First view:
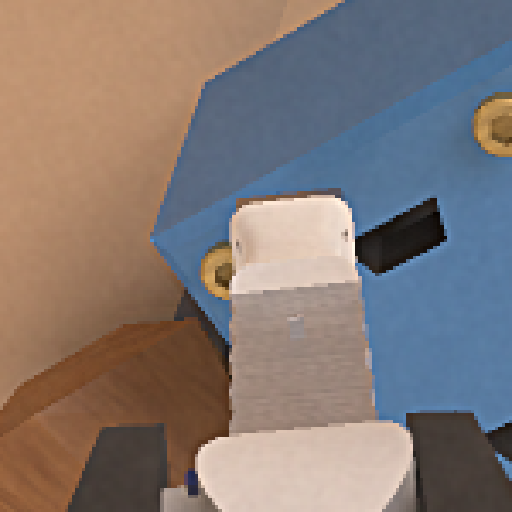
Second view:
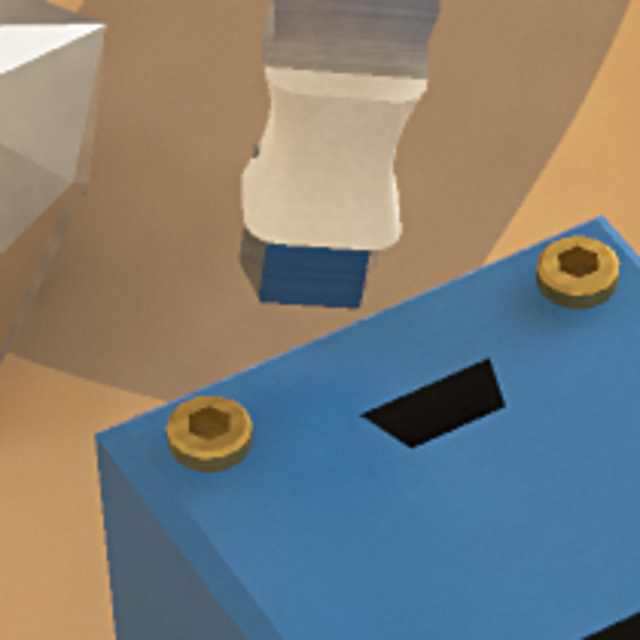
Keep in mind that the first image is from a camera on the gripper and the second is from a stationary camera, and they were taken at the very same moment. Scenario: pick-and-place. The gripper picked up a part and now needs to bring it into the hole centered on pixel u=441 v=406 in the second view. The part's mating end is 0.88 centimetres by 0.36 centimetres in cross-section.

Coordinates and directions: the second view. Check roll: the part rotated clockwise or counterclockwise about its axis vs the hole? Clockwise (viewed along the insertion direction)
clockwise
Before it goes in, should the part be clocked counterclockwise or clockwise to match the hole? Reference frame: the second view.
counterclockwise
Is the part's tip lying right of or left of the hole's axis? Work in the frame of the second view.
left
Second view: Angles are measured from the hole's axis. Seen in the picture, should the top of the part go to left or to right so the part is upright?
left
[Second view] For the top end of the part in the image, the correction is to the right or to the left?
left
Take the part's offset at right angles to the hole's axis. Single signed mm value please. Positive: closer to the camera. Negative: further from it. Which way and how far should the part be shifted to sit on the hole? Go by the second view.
6
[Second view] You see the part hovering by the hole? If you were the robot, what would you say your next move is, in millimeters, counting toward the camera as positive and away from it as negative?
+6 mm
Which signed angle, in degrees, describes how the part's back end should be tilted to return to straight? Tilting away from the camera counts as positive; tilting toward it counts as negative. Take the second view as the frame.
-4.6°
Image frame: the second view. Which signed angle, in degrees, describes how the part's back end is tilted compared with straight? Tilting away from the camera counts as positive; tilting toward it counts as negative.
+4.6°
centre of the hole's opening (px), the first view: (399,240)
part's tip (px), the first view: (290,211)
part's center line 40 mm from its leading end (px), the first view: (306,449)
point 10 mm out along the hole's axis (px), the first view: (390,299)
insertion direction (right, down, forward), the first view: [0.18, -0.53, 0.83]
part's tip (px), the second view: (307,288)
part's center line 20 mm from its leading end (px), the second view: (348,33)
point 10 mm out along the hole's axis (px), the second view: (442,295)
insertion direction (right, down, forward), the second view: [0.01, 0.58, 0.82]
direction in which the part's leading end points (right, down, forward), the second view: [-0.14, 0.64, 0.76]
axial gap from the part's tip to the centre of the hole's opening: 0.005 m
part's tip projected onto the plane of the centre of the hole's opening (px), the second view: (309,344)
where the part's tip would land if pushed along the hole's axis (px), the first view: (297,182)
